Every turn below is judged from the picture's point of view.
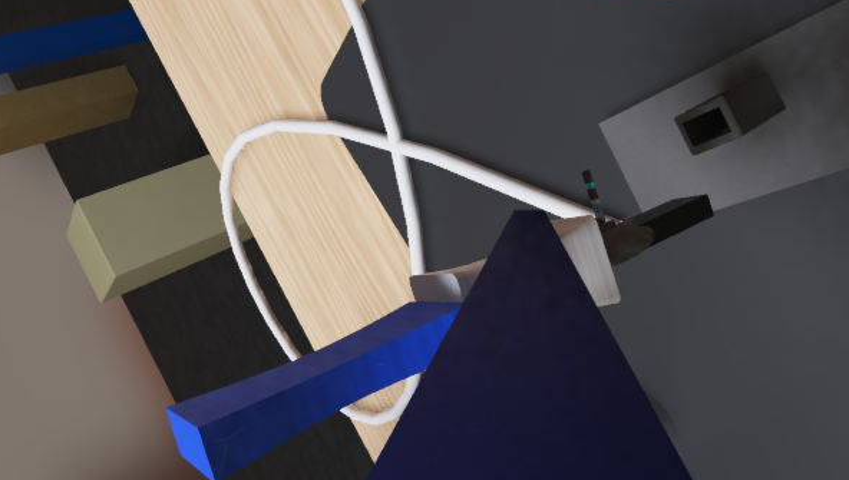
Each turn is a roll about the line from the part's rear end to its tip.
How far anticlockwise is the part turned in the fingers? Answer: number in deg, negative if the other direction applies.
28
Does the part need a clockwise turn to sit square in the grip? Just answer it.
yes
